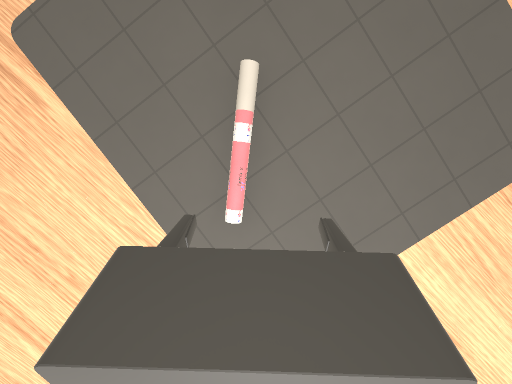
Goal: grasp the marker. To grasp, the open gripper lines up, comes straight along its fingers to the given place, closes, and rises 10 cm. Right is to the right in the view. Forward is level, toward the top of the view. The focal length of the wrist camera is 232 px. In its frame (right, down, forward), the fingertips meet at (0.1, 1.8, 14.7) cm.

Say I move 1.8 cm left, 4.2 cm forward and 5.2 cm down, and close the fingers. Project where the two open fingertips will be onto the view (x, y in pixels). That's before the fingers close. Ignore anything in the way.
(189, 154) and (283, 156)

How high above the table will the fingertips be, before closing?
2.6 cm

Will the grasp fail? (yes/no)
yes

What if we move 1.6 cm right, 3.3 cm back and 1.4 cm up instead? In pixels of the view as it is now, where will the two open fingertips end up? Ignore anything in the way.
(219, 279) and (350, 282)

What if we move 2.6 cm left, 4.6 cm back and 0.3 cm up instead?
(158, 288) and (278, 292)

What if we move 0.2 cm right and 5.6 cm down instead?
(215, 203) and (304, 205)

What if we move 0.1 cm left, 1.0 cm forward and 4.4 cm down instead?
(208, 193) and (304, 196)

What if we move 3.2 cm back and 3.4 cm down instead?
(209, 247) and (306, 250)

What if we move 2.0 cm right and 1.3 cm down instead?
(230, 214) and (343, 217)

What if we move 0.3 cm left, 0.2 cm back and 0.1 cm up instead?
(190, 222) and (314, 225)
